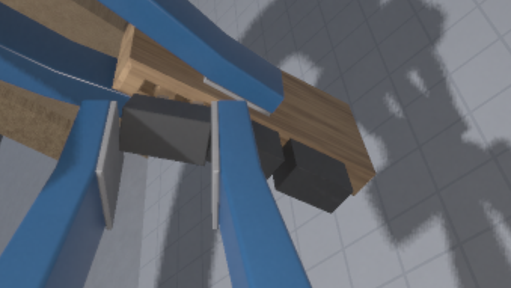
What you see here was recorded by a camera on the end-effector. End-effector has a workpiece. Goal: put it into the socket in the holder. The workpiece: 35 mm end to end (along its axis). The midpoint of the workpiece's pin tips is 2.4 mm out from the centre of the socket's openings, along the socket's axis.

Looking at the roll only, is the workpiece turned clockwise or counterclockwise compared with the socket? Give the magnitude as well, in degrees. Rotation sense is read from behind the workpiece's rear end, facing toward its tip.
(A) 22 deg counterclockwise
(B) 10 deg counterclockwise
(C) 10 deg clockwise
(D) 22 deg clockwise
A

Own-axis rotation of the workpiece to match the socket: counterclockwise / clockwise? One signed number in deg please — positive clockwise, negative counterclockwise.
22

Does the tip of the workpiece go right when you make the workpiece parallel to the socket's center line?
no

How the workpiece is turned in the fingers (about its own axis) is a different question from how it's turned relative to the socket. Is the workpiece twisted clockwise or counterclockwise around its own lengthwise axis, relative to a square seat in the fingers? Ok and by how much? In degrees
clockwise, 9 deg

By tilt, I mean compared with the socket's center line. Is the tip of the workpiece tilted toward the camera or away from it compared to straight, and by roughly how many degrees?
Away from the camera, 19°

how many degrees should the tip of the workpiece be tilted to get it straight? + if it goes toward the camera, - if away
+19°

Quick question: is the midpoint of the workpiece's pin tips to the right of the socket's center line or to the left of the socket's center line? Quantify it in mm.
right, 5.2 mm

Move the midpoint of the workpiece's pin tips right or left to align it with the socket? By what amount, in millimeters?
left, 5.2 mm

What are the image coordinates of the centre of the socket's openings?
[165, 96]

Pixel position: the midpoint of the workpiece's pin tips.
[180, 103]

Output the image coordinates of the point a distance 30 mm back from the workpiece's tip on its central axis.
[166, 131]

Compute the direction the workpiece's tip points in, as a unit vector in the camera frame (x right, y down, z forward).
[0.08, -0.31, 0.95]

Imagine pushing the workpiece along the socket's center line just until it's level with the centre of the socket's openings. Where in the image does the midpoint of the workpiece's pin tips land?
[180, 99]
